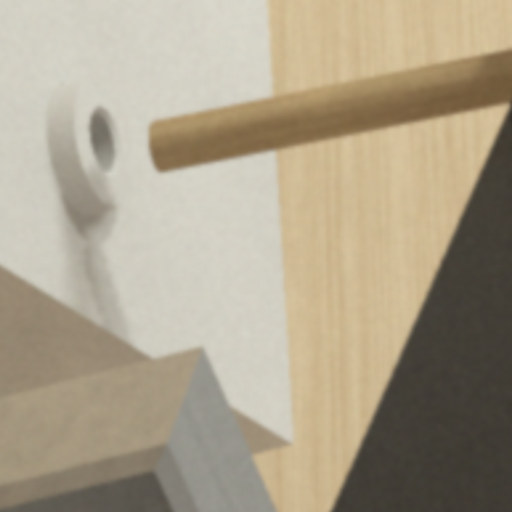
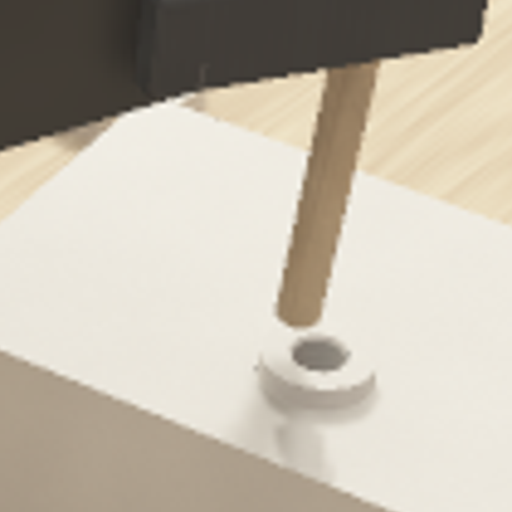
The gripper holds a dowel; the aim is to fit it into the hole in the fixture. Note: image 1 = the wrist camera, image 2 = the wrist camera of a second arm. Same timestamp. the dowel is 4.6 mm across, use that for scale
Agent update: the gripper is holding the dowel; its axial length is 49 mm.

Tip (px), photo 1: (157, 146)
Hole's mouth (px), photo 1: (105, 141)
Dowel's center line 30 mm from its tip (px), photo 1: (493, 79)
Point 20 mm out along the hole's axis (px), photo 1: (318, 84)
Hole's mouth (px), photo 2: (319, 353)
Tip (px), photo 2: (297, 313)
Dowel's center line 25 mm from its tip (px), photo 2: (345, 104)
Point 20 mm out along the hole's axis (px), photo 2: (344, 183)
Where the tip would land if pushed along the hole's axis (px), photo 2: (291, 360)
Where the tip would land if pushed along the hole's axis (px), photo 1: (97, 162)
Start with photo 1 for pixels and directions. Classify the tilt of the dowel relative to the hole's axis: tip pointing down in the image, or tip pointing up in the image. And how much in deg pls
Up, 3 degrees
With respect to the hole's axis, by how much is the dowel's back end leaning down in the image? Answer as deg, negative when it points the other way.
3
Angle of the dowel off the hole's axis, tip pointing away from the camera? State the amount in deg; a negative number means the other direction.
-4
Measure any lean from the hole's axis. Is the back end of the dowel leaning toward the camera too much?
No
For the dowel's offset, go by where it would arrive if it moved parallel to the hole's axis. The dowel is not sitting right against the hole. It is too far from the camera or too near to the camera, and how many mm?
Too near to the camera, by 3 mm.
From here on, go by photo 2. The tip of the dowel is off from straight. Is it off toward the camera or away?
away
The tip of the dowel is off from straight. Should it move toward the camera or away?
toward
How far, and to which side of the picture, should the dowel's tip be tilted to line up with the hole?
4° to the right
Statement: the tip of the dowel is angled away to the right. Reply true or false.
false
